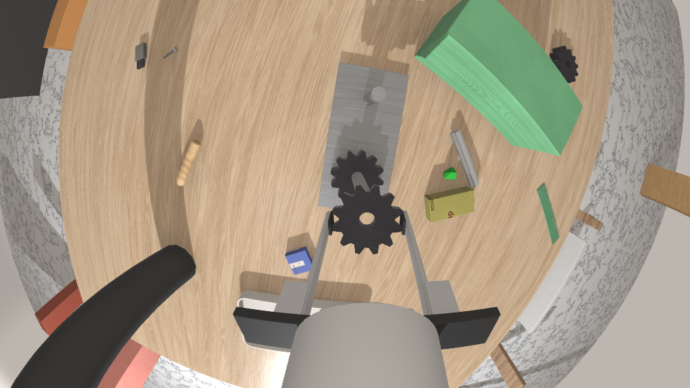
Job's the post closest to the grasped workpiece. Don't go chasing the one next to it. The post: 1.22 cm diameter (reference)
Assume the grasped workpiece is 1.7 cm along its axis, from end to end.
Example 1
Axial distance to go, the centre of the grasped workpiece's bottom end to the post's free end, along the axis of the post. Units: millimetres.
Can't tell exactly at this size: probably 0 to 20 mm. A closer look would settle it.

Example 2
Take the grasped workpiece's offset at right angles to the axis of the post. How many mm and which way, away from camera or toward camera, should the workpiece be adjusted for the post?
20.7 mm toward the camera.

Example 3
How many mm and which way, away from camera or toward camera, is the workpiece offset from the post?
20.7 mm away from the camera.
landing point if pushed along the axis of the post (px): (365, 213)
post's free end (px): (362, 190)
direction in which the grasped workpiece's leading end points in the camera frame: [0.07, -0.07, 0.99]
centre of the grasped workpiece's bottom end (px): (366, 217)
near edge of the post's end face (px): (360, 184)

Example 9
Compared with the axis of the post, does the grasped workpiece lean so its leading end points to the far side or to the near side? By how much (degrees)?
far side, 14 degrees

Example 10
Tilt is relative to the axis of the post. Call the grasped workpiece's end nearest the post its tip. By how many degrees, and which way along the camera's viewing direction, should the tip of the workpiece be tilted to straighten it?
14° toward the camera
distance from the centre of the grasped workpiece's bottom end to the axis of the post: 21.0 mm
